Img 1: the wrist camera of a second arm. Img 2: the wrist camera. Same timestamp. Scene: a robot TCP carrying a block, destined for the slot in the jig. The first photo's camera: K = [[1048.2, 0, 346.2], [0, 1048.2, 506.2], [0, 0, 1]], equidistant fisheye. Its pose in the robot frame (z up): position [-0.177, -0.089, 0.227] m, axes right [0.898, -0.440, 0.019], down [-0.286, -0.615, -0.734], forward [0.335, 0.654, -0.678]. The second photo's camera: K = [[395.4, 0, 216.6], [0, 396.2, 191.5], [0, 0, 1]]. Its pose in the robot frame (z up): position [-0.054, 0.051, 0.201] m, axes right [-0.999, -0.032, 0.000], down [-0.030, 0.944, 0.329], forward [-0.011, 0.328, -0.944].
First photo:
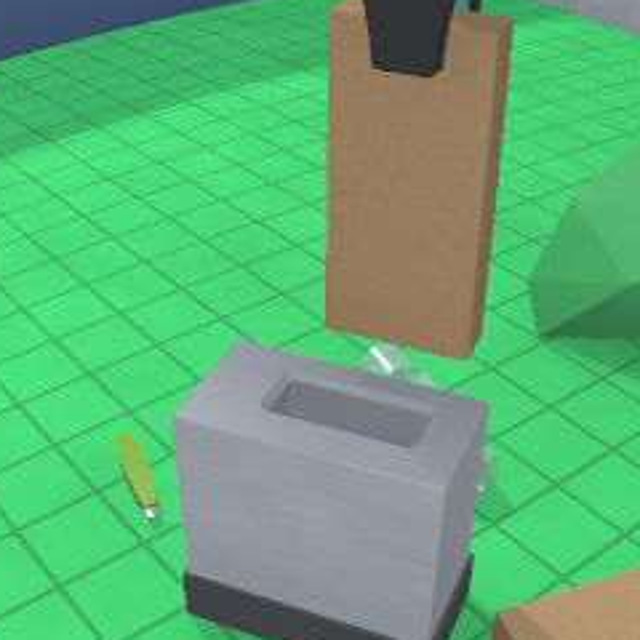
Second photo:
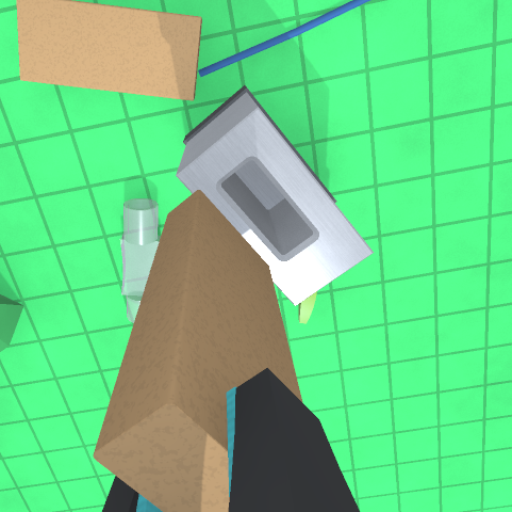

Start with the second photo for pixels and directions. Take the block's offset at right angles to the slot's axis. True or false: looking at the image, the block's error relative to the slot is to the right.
False
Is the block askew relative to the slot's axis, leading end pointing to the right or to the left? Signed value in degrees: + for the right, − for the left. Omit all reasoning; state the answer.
0
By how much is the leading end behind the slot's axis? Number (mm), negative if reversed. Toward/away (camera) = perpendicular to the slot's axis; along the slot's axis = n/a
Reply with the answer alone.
1.9
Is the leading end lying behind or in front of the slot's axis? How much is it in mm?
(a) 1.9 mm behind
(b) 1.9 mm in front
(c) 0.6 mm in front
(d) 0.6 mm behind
a
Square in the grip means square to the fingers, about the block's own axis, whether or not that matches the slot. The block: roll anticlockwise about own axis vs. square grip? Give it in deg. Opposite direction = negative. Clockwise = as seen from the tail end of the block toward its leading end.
0
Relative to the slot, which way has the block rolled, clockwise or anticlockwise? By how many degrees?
0°
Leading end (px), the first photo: [403, 330]
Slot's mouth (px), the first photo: [348, 407]
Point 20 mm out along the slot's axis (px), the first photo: [349, 344]
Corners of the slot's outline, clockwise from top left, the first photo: [291, 373], [430, 408], [410, 443], [266, 405]
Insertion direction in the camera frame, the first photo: [-0.02, 0.73, 0.68]
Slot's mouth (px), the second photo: [268, 211]
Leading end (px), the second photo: [219, 241]
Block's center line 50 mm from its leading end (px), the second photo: [220, 336]
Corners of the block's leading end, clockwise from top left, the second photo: [165, 215], [199, 188], [270, 267], [238, 290]
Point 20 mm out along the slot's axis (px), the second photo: [276, 233]
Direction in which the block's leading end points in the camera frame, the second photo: [0.00, -0.33, 0.94]
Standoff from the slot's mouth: 15.8 mm
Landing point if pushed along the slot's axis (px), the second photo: [219, 223]
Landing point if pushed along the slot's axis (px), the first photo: [400, 378]
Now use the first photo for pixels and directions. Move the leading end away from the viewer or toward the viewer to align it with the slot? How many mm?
Toward, 14.3 mm
